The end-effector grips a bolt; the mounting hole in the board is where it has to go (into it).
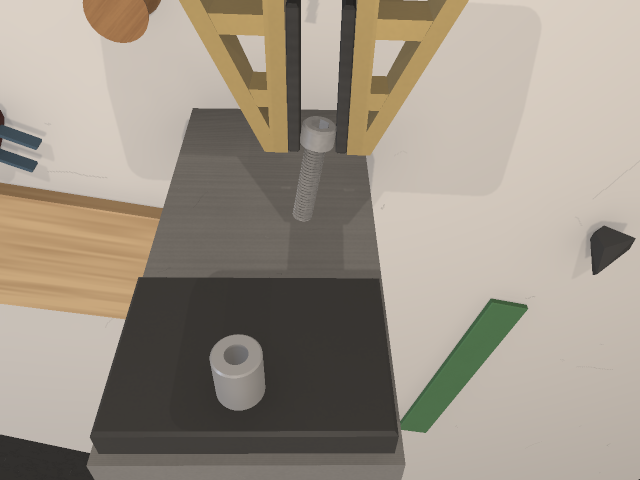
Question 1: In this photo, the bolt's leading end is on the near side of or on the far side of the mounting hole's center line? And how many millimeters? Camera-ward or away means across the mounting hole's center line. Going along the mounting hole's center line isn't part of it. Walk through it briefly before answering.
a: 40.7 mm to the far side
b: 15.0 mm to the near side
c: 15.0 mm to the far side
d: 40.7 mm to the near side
Leading end at x=302, y=215, mounting hole at x=236, y=354
Gap along the axis ≈ 24.1 mm
Pushed straight in, it lands at x=302, y=294
Its miss has a component of 54.3 px to the far side
Scale that way ≈ 3.62 px/mm
Offset = 54.3 / 3.62 = 15.0 mm
So: c
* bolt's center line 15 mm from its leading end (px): x=314, y=152
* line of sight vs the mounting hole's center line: 36°
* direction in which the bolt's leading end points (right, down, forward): [-0.17, 0.74, 0.65]
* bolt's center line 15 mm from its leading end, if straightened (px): x=302, y=153
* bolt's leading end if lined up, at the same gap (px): x=225, y=275
